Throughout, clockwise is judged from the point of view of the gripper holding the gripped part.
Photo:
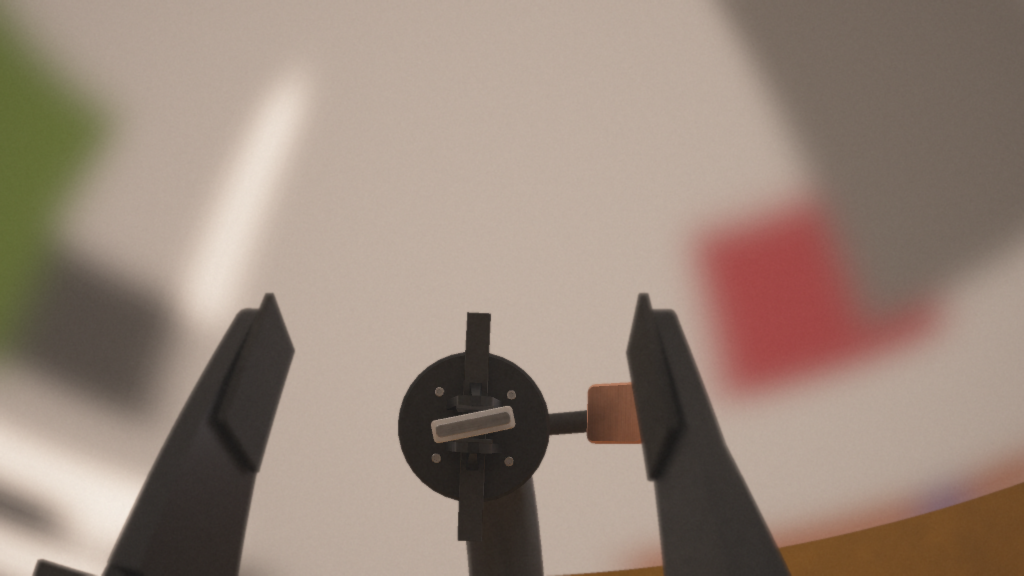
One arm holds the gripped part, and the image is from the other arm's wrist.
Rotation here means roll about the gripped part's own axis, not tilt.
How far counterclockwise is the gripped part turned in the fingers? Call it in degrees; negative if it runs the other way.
-14
